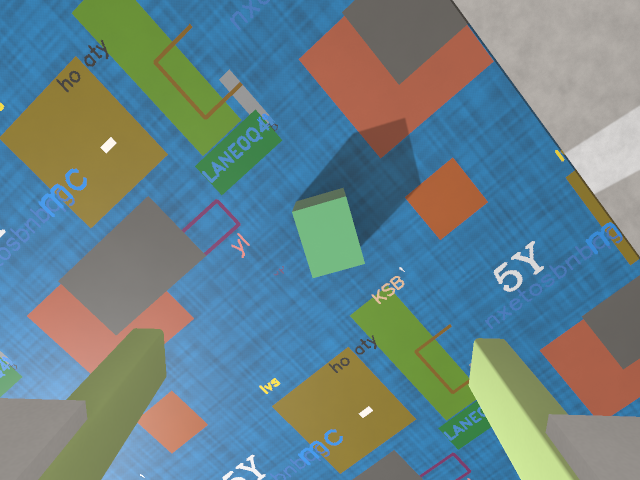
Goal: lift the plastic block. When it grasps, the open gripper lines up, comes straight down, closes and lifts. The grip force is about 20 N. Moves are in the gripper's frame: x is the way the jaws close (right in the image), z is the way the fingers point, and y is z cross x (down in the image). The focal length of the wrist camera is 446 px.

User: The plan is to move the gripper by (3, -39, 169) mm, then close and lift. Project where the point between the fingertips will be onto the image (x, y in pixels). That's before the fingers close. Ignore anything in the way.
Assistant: (326, 180)

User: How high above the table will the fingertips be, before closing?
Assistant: 8 mm

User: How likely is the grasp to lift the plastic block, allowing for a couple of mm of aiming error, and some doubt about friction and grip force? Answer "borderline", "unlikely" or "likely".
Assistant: unlikely
